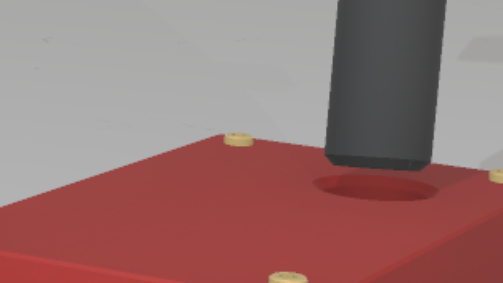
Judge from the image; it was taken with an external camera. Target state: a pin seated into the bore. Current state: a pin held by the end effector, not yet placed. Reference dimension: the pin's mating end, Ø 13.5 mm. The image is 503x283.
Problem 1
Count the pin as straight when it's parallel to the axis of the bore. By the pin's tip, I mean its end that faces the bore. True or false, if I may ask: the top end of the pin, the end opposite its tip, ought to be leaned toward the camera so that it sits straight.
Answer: True
